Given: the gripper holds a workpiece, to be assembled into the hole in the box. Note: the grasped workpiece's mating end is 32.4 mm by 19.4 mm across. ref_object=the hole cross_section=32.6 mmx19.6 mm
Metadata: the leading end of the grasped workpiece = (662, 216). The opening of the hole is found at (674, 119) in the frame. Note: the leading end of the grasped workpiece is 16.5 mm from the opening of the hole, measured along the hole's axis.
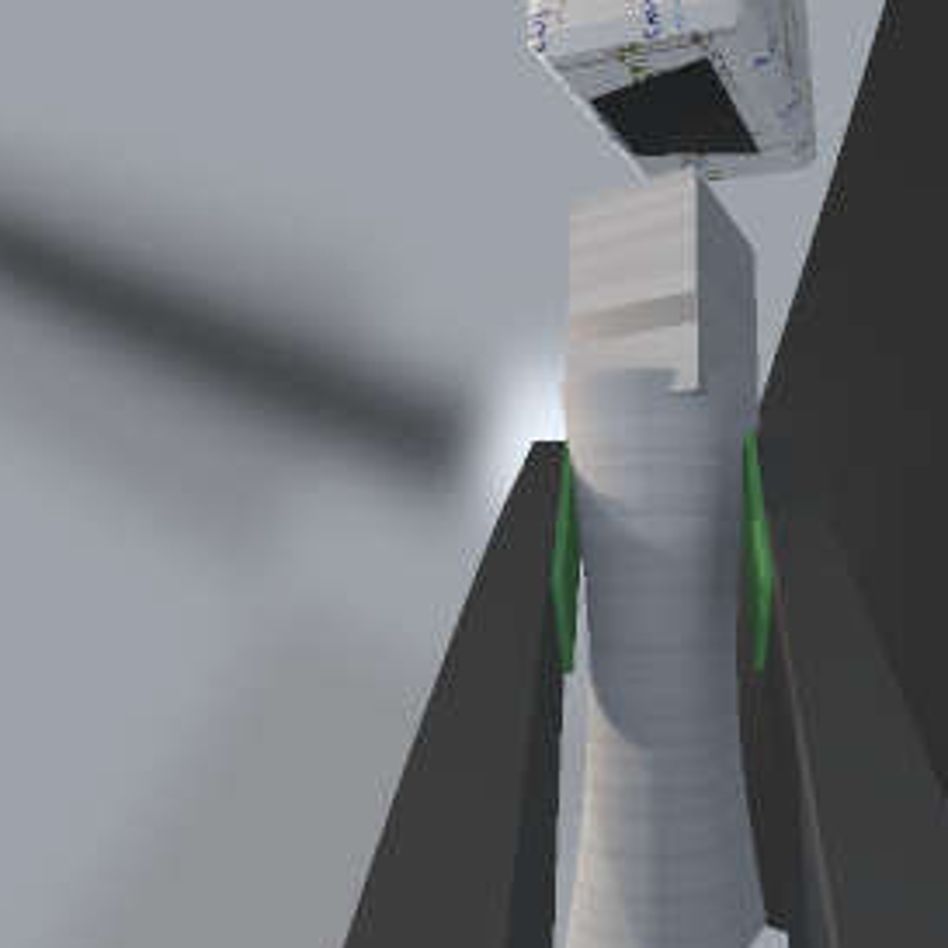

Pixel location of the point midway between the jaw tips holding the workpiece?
(660, 480)
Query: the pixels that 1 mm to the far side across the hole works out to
3.0
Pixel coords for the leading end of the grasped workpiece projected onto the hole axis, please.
(675, 221)
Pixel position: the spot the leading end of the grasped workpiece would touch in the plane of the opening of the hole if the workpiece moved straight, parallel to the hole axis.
(661, 114)
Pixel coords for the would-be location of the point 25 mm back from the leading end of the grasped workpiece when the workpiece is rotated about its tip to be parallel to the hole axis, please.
(663, 389)
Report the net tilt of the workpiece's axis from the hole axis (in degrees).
0 degrees
